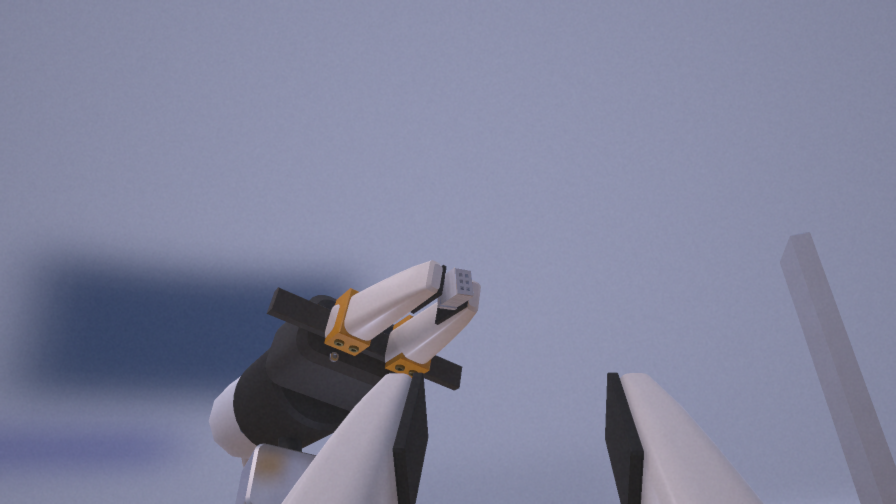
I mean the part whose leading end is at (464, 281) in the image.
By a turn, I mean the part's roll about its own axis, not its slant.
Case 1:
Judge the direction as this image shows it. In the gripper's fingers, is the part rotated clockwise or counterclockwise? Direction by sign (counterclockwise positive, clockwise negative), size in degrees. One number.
16

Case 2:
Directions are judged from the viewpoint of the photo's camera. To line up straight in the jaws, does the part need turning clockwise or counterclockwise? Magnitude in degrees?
Clockwise, 16 degrees

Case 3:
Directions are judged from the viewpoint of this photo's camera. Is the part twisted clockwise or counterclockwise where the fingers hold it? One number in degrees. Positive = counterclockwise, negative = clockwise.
16
